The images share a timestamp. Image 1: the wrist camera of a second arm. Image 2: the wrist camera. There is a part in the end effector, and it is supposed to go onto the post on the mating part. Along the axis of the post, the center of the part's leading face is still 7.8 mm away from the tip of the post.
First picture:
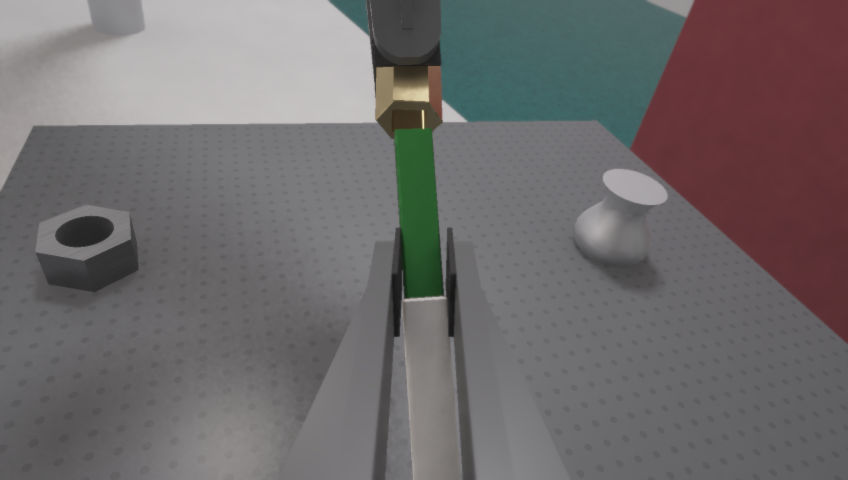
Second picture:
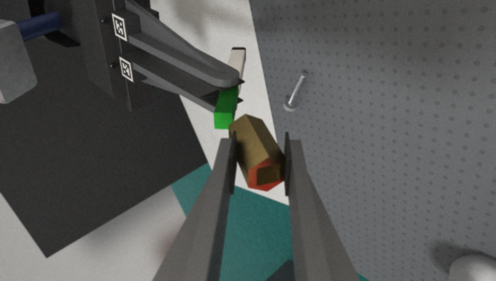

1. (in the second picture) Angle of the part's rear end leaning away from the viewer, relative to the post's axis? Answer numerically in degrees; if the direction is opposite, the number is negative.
1

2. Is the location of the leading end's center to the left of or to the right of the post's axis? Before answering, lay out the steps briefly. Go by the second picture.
Leading end at [245, 130], post at [223, 121]
Gap along the axis ≈ 7.8 mm
Pushed straight on, it lands at [246, 122]
Its miss has a component of 22.7 px to the right
Scale that way ≈ 1.99 px/mm
Offset = 22.7 / 1.99 = 11.4 mm
Answer: right

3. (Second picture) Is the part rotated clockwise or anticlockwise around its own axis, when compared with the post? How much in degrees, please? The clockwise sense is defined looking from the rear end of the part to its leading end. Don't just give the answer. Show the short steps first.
Across its leading end, its midline runs from [228, 133] to [261, 127]
Matched to the post, that would run from [228, 132] to [261, 127]
So it's rolled about 1° anticlockwise
Answer: 1° anticlockwise

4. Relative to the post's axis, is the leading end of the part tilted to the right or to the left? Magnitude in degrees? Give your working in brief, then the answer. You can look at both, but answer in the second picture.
Leading end at [245, 130]
30 mm back along its center line: [266, 171]
If it were straight, that would be at [241, 168]
The difference has a component of 25.4 px to the right
At about 2.46 px/mm, that's 25.4 / 2.46 = 10.3 mm
Its rear end leans asin(10.3 / 30) = 20° that way, so its leading end points to the left
Answer: 20° left

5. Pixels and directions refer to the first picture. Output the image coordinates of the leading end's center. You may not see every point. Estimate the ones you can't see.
[409, 121]

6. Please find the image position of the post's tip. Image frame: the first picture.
[412, 134]

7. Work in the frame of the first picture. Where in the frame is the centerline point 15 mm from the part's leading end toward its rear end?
[408, 81]

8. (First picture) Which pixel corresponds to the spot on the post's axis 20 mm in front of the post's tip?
[407, 62]

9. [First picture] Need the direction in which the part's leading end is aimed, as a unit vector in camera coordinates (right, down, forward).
[0.02, 0.89, -0.46]

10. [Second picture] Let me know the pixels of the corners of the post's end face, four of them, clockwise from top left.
[213, 112], [232, 113], [232, 129], [214, 129]

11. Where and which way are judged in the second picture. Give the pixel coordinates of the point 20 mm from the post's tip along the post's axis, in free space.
[218, 142]

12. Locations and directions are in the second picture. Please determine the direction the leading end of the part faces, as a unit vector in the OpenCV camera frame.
[-0.29, -0.58, 0.76]

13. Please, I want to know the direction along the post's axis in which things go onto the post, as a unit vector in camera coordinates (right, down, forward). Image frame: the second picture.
[0.05, -0.54, 0.84]

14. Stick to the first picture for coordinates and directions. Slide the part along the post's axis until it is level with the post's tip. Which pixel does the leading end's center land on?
[410, 148]

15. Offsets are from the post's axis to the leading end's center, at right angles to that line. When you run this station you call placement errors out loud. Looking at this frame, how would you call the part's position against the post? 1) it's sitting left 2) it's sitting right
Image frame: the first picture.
1

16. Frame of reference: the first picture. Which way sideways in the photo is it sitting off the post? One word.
left

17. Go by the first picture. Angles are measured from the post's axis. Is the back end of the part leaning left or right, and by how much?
Right, 3°
